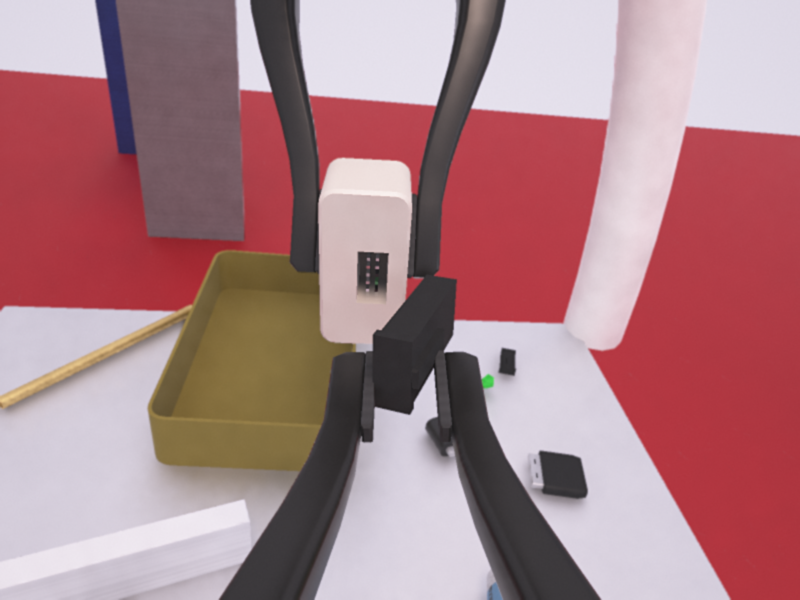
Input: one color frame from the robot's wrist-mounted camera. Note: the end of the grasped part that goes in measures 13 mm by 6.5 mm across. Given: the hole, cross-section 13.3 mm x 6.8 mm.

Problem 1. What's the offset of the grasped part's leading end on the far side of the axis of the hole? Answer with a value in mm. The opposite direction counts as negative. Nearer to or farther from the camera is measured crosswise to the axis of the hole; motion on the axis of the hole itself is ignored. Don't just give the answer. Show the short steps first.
Tip at (440, 304), hole at (372, 278)
Gap along the axis ≈ 8.6 mm
Pushed straight in, it lands at (438, 283)
Its miss has a component of 6.3 px to the far side
Scale that way ≈ 3.86 px/mm
Offset = 6.3 / 3.86 = 1.6 mm
Answer: 1.6
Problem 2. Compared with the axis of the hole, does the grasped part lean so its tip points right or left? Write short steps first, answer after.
Tip at (440, 304)
20 mm back along its center line: (410, 349)
If it were straight, that would be at (447, 363)
The difference has a component of 36.9 px left
At about 5.45 px/mm, that's 36.9 / 5.45 = 6.8 mm
Its tail end leans asin(6.8 / 20) = 20° that way, so its tip points right
Answer: Right
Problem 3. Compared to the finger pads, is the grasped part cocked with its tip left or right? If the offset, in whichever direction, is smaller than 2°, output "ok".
Right
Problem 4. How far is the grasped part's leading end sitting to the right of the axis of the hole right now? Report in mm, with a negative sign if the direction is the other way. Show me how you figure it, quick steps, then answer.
Tip at (440, 304), hole at (372, 278)
Gap along the axis ≈ 8.6 mm
Pushed straight in, it lands at (438, 283)
Its miss has a component of 66.1 px right
Scale that way ≈ 4.48 px/mm
Offset = 66.1 / 4.48 = 14.8 mm
Answer: 14.8
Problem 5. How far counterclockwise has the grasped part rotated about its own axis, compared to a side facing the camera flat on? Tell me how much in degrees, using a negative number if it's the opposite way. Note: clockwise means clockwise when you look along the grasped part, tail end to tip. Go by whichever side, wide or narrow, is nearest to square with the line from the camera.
28
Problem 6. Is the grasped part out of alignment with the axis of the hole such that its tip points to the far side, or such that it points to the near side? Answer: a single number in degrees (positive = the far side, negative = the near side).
8
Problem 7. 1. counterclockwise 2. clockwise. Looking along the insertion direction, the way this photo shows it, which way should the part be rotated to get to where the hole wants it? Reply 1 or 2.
2
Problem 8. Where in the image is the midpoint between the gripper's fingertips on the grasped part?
(405, 357)
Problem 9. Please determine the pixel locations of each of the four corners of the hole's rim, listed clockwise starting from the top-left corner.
(357, 251), (388, 252), (386, 304), (356, 302)
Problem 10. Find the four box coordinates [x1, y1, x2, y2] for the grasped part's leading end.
[424, 273, 457, 334]
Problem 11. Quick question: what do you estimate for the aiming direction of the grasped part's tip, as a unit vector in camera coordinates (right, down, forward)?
[0.34, -0.40, 0.85]
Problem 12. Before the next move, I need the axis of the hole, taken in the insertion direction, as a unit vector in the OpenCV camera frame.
[0.00, -0.54, 0.84]
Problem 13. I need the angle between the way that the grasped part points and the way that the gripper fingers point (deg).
21
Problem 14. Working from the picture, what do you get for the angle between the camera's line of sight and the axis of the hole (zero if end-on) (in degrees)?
31
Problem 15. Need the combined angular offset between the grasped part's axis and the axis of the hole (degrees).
21
